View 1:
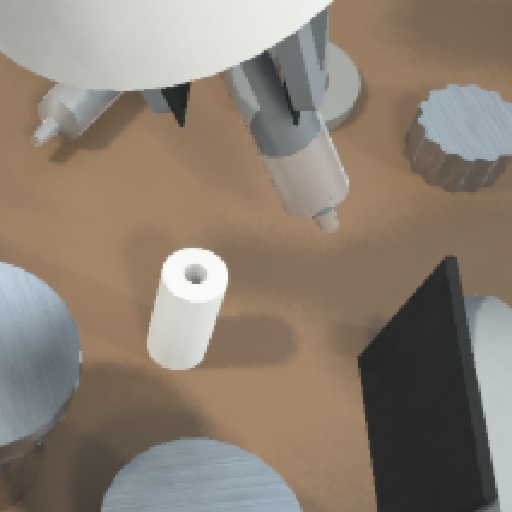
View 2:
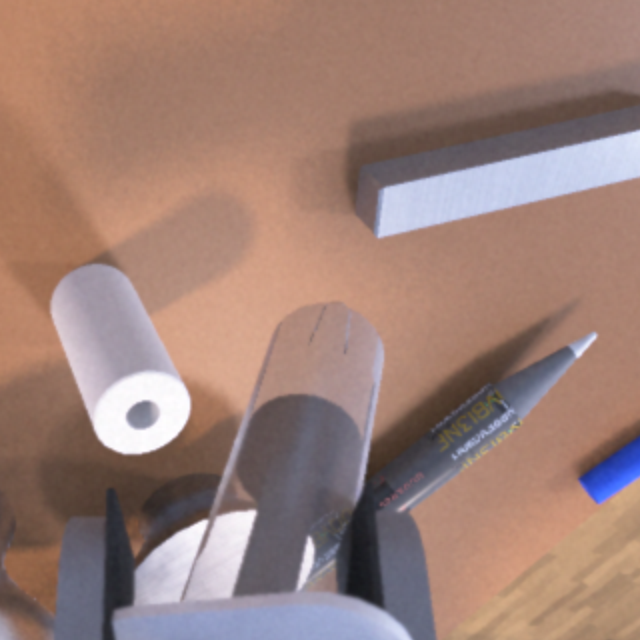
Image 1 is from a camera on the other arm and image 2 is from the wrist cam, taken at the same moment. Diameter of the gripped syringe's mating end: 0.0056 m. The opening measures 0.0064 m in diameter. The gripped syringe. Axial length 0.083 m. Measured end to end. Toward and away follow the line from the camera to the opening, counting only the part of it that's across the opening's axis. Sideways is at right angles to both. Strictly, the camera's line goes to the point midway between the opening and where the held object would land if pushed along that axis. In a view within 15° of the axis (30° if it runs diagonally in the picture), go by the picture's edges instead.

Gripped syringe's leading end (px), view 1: [330, 226]
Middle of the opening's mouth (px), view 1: [195, 273]
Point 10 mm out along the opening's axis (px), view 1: [202, 250]
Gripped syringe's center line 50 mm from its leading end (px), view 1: [263, 77]
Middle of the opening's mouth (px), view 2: [143, 415]
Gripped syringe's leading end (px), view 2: [336, 314]
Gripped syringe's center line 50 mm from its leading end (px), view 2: [277, 541]
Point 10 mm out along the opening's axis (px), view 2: [159, 452]
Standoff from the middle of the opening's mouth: 8.7 mm
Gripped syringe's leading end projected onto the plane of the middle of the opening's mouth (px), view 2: [313, 285]
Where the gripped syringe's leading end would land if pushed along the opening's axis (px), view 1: [321, 247]

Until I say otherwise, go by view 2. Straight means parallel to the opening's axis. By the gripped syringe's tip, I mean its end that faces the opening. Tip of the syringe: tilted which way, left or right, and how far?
28° to the right

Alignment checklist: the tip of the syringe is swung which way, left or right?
right

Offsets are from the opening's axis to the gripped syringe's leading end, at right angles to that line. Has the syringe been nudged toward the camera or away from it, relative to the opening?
Toward it

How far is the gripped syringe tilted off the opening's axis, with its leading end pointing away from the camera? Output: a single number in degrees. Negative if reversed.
18

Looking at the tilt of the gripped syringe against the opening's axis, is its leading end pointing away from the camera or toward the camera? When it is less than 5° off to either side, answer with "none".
Away

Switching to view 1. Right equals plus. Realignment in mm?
-28.2 mm

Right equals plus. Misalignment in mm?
28.2 mm
